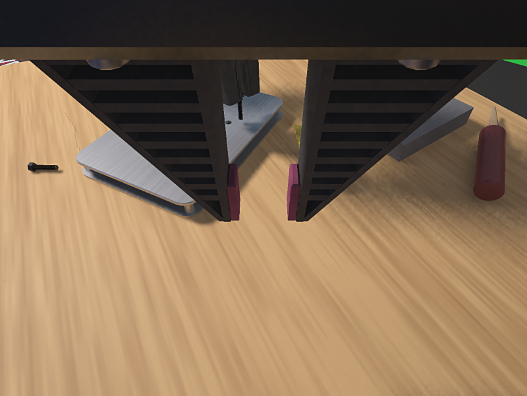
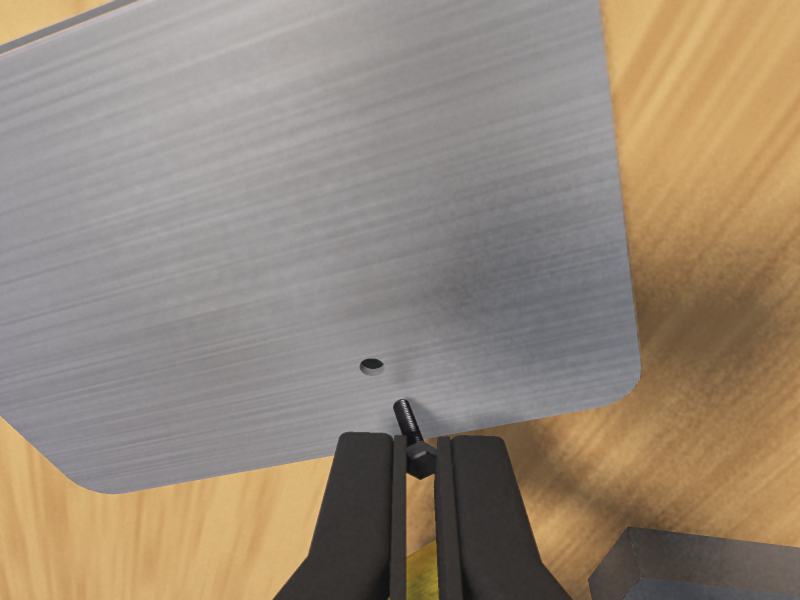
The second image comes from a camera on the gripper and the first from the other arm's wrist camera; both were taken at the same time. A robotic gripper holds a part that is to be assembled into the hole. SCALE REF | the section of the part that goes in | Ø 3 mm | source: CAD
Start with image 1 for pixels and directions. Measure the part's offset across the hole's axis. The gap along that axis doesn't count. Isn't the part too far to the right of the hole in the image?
Yes

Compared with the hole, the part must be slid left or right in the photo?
Left

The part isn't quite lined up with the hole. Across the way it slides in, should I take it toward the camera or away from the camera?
away

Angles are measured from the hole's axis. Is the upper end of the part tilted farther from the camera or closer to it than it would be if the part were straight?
farther

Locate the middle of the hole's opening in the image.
(228, 122)

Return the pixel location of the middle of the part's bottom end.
(240, 119)

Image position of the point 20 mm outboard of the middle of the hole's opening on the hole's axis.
(225, 93)

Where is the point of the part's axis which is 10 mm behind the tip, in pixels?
(239, 103)

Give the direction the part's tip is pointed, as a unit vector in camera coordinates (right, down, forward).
[0.04, 0.90, 0.44]

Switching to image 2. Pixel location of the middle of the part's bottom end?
(401, 405)

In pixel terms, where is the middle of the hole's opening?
(372, 367)

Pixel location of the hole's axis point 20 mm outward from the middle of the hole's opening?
(364, 467)

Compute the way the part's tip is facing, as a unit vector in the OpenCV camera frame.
[-0.18, -0.41, 0.90]

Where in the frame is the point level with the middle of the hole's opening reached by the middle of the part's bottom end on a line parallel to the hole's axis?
(401, 393)

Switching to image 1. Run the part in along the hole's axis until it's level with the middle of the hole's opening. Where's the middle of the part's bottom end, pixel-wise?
(241, 123)

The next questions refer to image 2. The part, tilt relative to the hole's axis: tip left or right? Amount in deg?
left, 12 deg

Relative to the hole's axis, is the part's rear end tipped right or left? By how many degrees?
right, 12 deg
